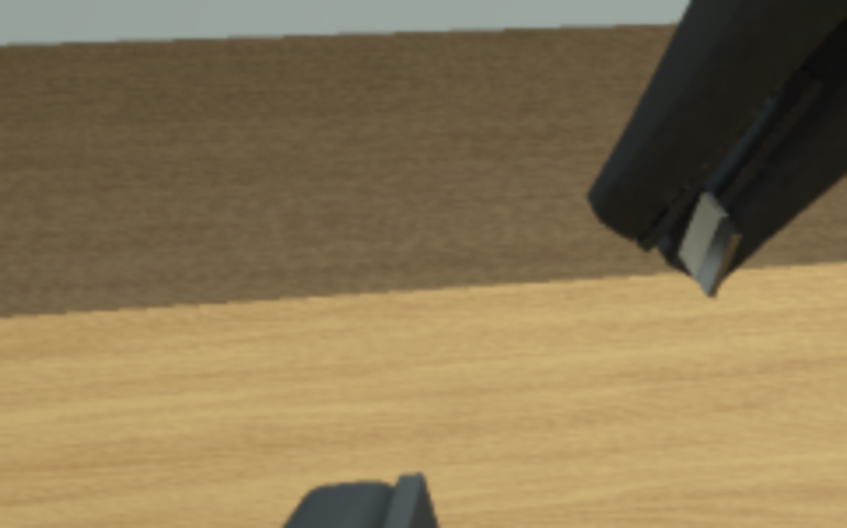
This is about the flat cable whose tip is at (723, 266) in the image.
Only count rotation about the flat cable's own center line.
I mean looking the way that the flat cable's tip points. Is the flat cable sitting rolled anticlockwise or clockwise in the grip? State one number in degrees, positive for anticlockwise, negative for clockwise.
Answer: -19.1
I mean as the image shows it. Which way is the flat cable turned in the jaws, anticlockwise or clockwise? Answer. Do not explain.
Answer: anticlockwise
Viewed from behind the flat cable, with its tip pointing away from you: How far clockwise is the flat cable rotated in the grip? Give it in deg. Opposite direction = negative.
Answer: 19.1
